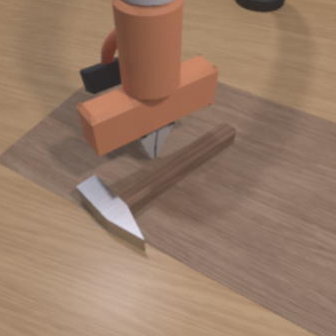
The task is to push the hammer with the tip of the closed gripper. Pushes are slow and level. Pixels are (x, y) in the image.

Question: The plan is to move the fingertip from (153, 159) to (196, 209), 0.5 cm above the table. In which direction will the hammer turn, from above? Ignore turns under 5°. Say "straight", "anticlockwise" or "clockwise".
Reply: clockwise
